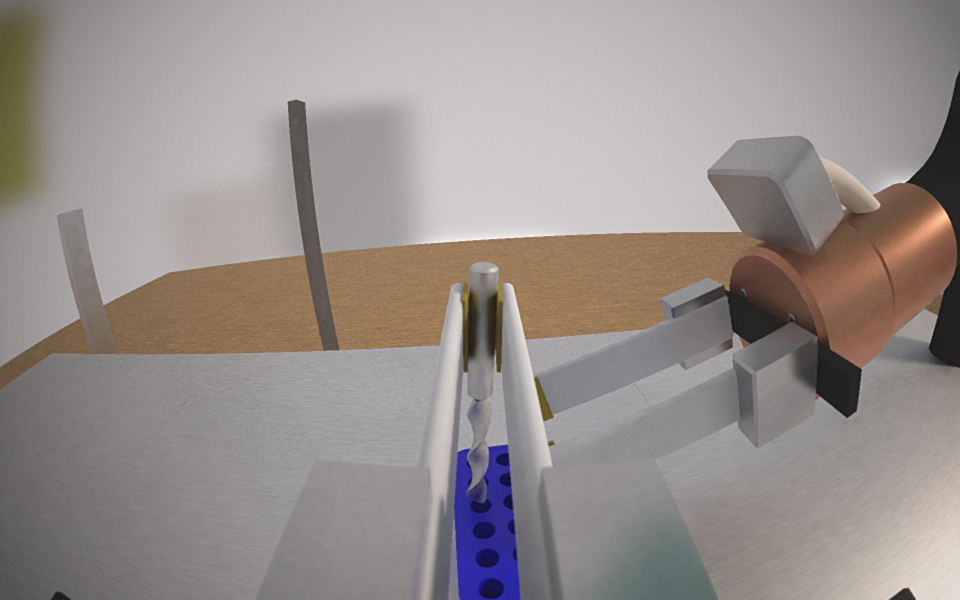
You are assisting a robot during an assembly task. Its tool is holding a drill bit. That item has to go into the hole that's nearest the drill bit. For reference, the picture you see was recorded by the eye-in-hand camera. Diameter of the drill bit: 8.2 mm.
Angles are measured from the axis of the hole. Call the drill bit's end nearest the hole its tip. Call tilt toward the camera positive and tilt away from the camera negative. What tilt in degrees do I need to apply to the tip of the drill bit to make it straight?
+3°
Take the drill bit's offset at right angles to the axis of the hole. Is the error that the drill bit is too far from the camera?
Yes
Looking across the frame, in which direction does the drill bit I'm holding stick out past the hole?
To the left.
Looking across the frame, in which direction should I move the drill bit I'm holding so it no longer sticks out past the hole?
To the right.
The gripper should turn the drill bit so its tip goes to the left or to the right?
So the tip goes to the right.
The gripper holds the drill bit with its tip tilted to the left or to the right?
The tip is tilted to the left.
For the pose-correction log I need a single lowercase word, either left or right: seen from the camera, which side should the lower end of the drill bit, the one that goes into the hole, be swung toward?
right
